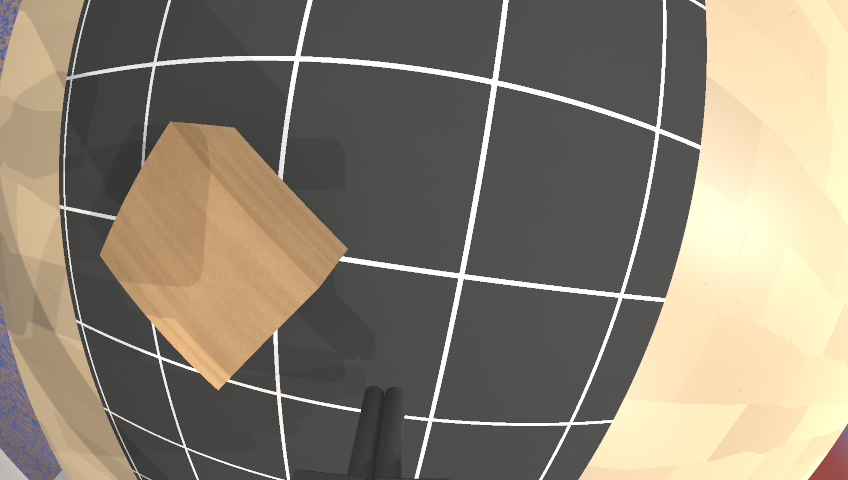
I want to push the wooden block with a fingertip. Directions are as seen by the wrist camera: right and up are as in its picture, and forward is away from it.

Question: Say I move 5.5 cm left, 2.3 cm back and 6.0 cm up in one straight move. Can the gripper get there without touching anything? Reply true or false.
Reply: false
